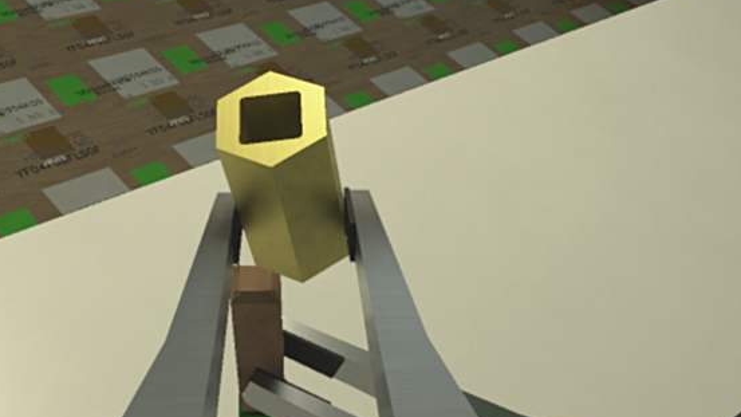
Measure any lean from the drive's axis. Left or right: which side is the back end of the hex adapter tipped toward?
Left
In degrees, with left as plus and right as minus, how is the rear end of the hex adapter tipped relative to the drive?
+8°
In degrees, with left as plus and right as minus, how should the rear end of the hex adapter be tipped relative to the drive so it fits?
-8°
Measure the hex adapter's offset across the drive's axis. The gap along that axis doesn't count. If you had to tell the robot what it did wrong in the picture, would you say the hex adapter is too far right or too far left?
I'd say it's too far right.
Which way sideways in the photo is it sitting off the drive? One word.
right
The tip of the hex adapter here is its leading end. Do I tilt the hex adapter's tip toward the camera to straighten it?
Yes.
